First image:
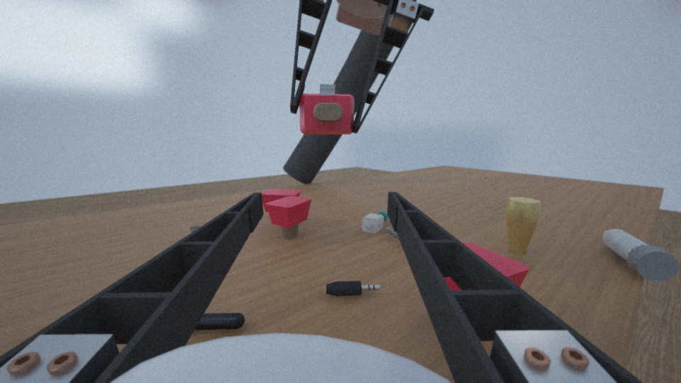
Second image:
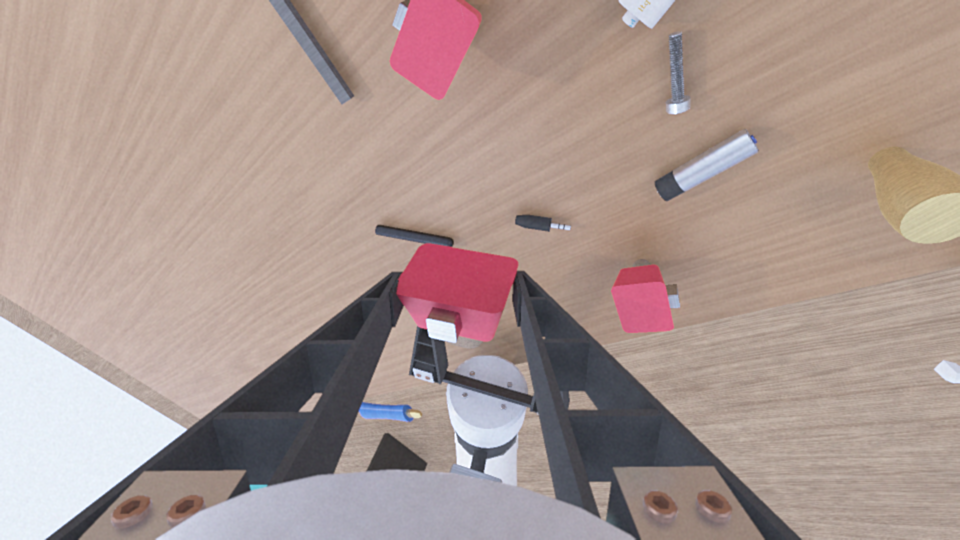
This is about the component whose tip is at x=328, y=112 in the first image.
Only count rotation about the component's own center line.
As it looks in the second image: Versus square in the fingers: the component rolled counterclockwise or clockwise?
Clockwise
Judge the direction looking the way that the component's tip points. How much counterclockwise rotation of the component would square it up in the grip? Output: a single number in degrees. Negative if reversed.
16.8
